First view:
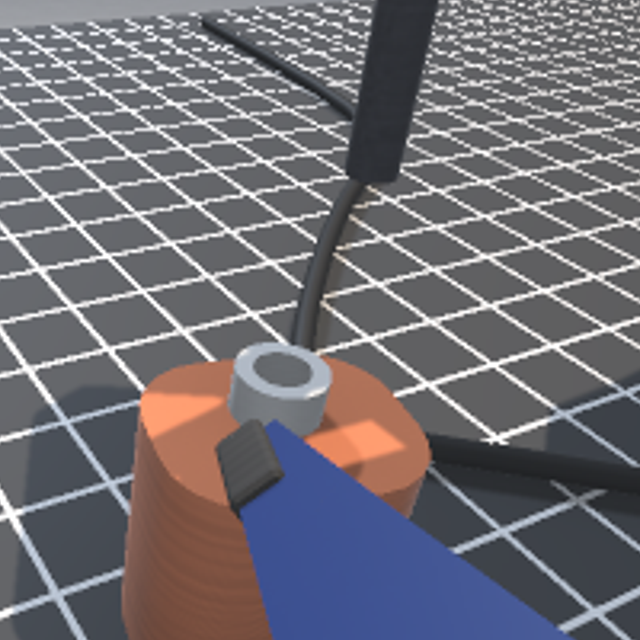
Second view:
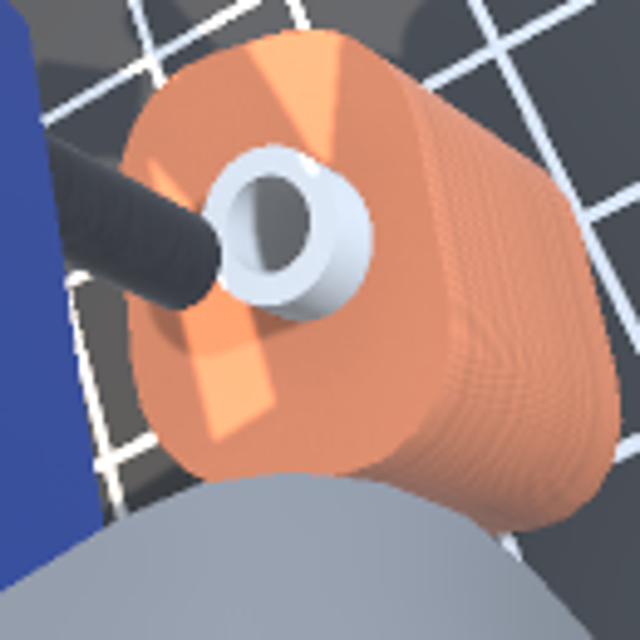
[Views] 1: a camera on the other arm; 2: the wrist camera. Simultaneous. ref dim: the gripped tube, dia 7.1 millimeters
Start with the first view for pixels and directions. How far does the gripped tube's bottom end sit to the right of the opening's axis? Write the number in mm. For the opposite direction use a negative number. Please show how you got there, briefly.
Leading end at (371,173), opening at (283,369)
Gap along the axis ≈ 26.9 mm
Pushed straight in, it lands at (329,342)
Its miss has a component of 38.9 px right
Scale that way ≈ 7.0 px/mm
Offset = 38.9 / 7.0 = 5.6 mm
Answer: +5.6

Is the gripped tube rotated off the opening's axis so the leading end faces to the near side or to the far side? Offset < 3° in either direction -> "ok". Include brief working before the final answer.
Leading end at (371,173)
10 mm back along its center line: (387,97)
If it were straight, that would be at (389,97)
The difference has a component of 0.6 px to the near side
At about 2.46 px/mm, that's 0.6 / 2.46 = 0.2 mm
Its back end leans asin(0.2 / 10) = 1° that way, so its leading end points to the far side
Answer: ok

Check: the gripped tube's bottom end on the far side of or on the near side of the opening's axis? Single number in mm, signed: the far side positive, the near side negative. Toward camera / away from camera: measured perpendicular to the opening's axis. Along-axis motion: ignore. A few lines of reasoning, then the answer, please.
The first view: leading end at (371,173), opening at (283,369)
The second view: leading end at (180,260), opening at (267,223)
Let g be the gap along the axis, d the offset away from the first view's camera, and s the offset to the right in the first view
s ≈ 5.5 mm
In the first view it looks 27.6 mm out along the axis: 0.83 g + 0.56 d - 0.01 s = 27.6
In the second view it looks 5.0 mm out along the axis: 0.5 g - 0.86 d - 0.04 s = 5.0
Solving: g = 26.9 mm, d = 9.6 mm
Answer: +9.6

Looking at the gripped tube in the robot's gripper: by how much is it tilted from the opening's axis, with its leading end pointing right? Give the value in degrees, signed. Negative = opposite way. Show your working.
Leading end at (371,173)
10 mm back along its center line: (387,97)
If it were straight, that would be at (389,97)
The difference has a component of 2.7 px left
At about 8.3 px/mm, that's 2.7 / 8.3 = 0.3 mm
Its back end leans asin(0.3 / 10) = 2° that way, so its leading end points right
Answer: +2
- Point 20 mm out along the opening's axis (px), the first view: (309,243)
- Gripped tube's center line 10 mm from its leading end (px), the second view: (108,224)
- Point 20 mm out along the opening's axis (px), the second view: (154,168)
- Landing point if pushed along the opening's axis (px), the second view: (338,327)
